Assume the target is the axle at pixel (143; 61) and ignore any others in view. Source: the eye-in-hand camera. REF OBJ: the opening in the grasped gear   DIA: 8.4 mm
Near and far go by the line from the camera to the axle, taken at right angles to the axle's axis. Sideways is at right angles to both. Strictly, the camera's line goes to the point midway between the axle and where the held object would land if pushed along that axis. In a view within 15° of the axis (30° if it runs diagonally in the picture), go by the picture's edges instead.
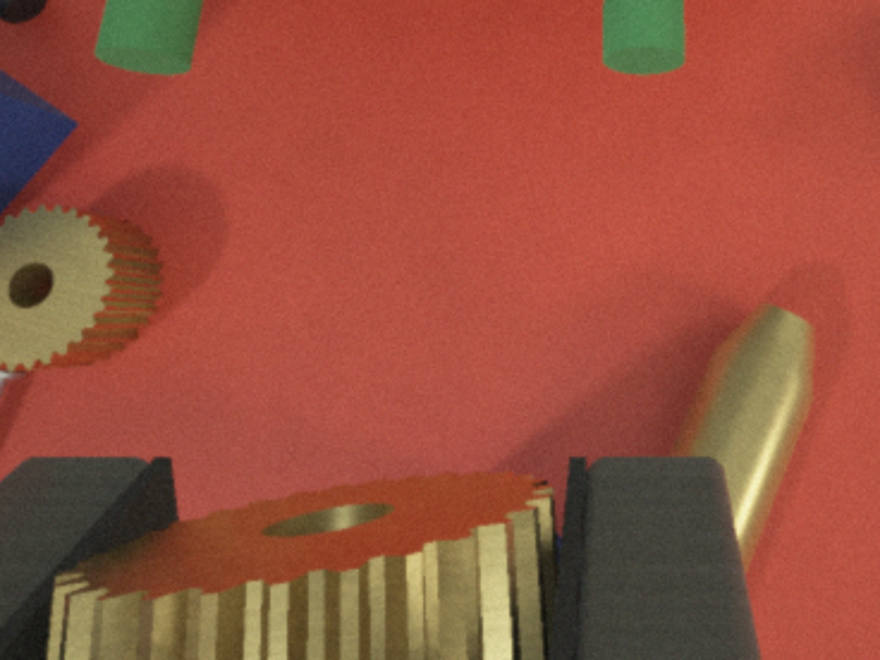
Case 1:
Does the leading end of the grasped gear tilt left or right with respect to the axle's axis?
Left

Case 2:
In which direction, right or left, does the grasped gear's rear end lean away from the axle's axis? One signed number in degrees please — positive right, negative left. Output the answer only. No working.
6

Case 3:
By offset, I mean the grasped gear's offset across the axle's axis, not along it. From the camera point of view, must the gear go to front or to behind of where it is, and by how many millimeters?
To behind, 10.1 mm

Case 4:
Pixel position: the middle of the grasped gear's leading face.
(330, 519)

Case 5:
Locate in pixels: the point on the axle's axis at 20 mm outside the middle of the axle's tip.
(91, 314)

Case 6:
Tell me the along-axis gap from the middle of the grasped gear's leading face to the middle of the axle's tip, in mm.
33.2 mm

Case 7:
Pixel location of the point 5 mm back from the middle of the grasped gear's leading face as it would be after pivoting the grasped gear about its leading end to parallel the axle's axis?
(321, 605)

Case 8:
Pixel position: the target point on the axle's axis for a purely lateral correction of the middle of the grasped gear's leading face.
(50, 514)

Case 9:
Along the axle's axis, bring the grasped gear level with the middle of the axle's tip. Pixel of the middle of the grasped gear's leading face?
(378, 56)
